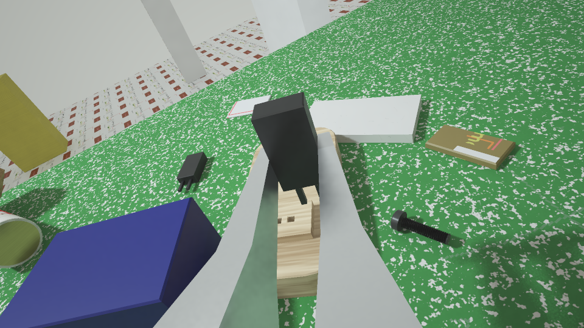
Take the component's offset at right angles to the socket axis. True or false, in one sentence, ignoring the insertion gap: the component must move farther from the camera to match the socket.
True, it must move farther from the camera.
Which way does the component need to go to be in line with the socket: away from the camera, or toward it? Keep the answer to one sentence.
It needs to go away from the camera.
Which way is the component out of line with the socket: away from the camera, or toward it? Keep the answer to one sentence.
It is out of line toward the camera.
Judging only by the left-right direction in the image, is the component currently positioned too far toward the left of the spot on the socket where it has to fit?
No
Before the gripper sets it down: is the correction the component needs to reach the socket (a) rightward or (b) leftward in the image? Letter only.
b
